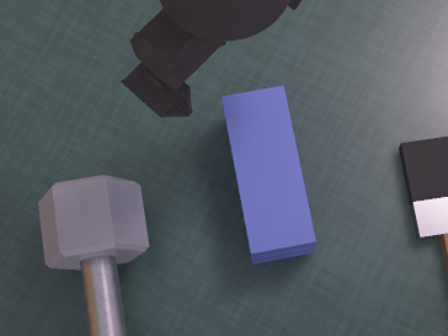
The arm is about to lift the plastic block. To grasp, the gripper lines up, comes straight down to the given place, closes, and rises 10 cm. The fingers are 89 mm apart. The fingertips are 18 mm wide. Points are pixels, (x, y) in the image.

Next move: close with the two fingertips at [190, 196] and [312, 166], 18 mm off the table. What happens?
It's held firmly, and lifts cleanly.
